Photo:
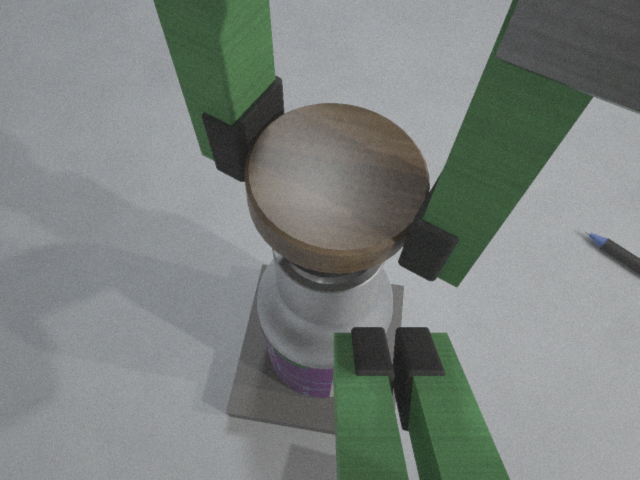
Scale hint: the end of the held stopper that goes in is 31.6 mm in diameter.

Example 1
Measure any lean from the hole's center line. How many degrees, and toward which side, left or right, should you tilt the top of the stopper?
3 degrees, left
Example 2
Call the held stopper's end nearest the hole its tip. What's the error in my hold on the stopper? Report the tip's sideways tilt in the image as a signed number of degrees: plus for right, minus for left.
-3°
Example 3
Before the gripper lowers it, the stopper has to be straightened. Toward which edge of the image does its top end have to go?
Left
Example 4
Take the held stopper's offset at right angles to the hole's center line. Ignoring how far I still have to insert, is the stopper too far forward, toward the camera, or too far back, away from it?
It's too far forward.
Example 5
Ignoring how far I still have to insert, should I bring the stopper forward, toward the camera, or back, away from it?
I should bring it back.
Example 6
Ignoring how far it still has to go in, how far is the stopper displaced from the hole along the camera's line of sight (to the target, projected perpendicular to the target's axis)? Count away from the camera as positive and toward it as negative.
-5 mm
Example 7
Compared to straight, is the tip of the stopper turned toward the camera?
No
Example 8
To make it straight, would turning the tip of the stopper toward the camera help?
Yes
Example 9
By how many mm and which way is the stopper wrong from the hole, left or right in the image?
1 mm left
